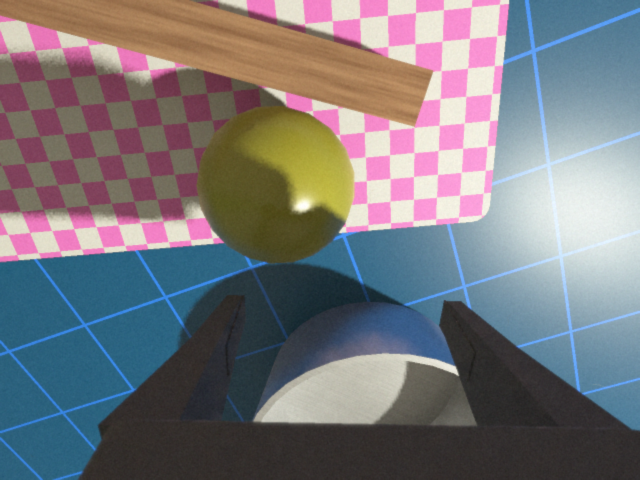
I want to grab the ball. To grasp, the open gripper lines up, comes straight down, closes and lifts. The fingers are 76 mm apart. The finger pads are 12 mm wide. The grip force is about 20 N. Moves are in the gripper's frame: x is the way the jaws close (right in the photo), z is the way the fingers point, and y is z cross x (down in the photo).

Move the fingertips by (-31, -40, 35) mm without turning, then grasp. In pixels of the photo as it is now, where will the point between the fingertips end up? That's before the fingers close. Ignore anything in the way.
(272, 184)

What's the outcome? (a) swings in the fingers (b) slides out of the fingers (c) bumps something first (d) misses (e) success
e
